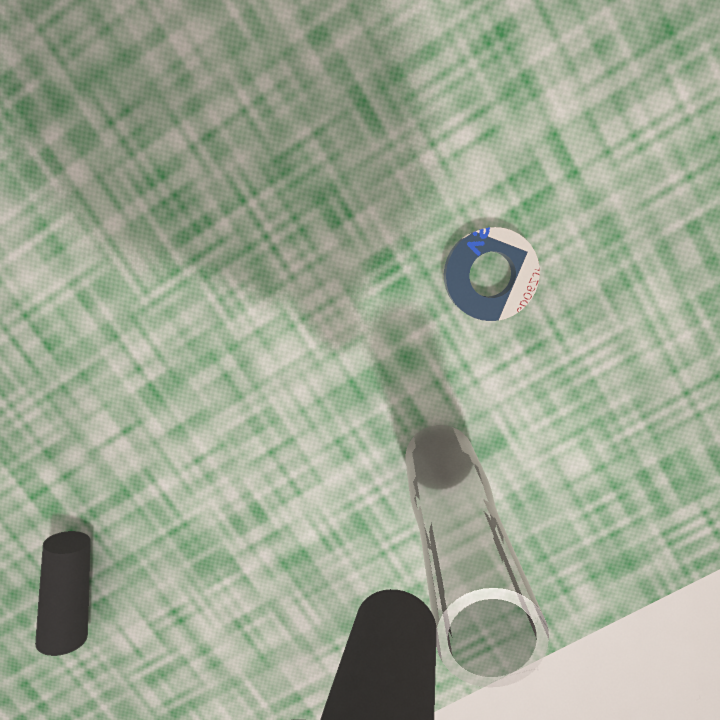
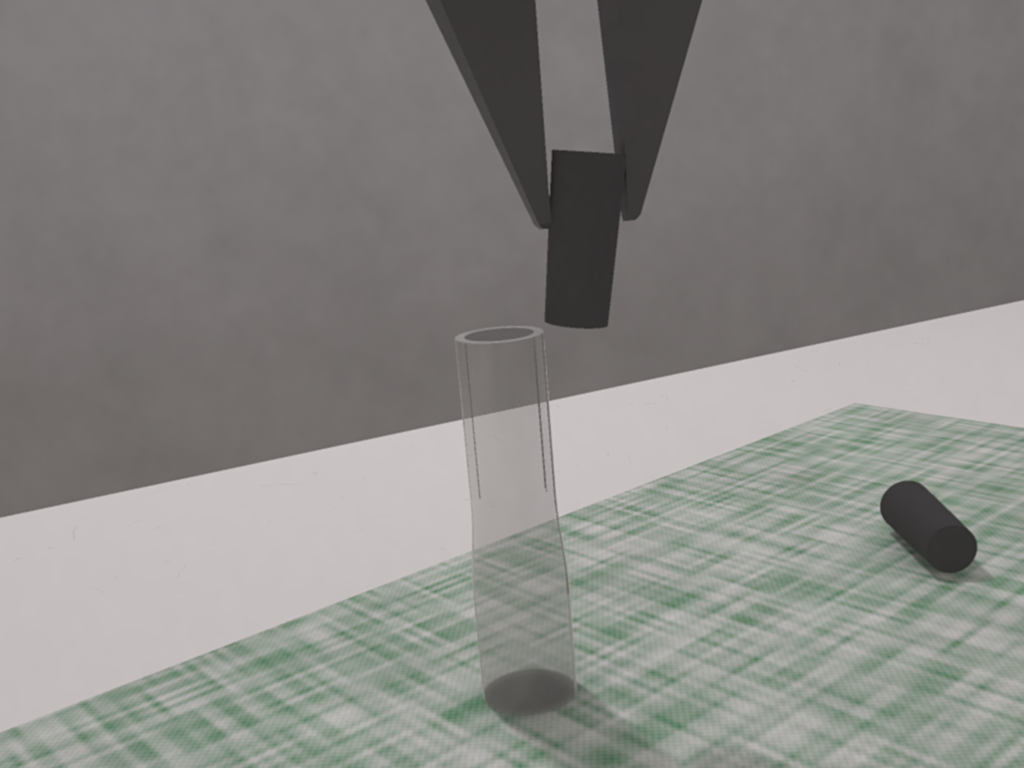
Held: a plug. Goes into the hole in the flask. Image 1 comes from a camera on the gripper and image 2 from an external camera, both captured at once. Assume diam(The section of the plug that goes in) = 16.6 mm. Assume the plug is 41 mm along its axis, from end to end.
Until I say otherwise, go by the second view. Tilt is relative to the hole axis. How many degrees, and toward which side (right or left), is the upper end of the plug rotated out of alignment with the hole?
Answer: 8° to the right
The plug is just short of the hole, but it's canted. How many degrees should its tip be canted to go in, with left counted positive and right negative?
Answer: -8°
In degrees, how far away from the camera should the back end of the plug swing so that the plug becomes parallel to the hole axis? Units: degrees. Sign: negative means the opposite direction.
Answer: -1
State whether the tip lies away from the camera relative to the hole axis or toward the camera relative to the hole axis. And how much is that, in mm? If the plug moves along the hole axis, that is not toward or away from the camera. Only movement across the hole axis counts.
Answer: 0 mm
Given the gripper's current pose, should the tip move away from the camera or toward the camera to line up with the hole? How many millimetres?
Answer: 0 mm
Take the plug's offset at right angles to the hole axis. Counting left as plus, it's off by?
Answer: -19 mm
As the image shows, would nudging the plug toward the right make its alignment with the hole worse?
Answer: Yes
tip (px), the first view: [395, 626]
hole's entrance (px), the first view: [492, 638]
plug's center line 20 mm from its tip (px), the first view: [380, 709]
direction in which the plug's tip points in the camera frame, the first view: [0.18, -0.18, 0.97]
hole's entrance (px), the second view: [499, 334]
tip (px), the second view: [576, 323]
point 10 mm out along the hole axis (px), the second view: [495, 293]
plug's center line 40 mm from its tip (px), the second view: [589, 155]
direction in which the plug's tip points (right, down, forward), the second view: [-0.06, 0.97, 0.21]
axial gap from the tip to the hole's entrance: 1 mm
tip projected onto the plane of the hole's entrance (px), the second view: [576, 328]
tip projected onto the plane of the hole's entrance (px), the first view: [395, 621]
